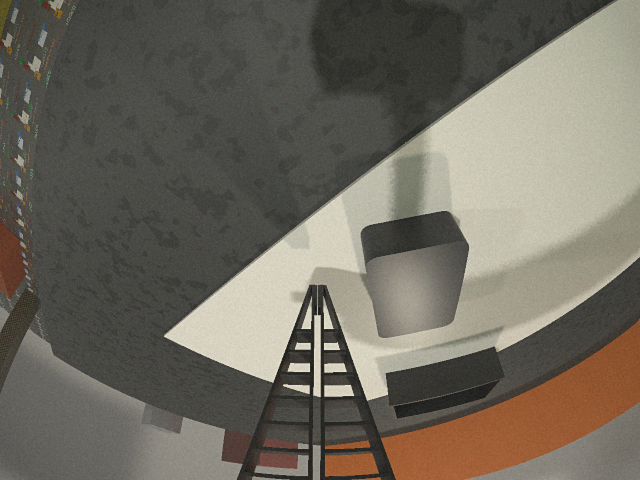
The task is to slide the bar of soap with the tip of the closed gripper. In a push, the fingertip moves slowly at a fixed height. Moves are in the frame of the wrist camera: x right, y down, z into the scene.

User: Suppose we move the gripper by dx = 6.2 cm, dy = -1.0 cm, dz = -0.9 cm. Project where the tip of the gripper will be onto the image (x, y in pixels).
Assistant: (430, 272)

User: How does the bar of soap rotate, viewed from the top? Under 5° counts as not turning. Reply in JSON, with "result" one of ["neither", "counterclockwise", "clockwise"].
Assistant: {"result": "clockwise"}

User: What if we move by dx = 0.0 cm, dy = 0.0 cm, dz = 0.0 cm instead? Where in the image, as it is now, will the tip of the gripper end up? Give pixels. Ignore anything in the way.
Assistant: (317, 290)

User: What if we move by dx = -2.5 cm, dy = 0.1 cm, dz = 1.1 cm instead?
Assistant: (276, 288)
